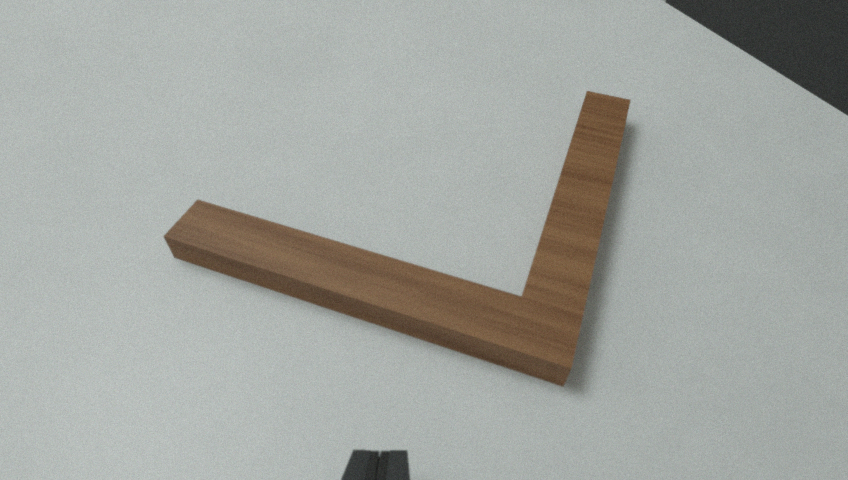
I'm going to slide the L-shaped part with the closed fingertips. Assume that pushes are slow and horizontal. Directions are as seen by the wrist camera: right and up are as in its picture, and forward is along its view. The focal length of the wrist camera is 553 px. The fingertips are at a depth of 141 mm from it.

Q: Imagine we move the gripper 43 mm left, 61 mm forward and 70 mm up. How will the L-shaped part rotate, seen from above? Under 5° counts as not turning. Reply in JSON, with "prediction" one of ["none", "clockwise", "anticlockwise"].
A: {"prediction": "clockwise"}

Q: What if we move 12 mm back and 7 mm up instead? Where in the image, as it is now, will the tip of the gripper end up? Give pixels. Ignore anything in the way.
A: (376, 469)
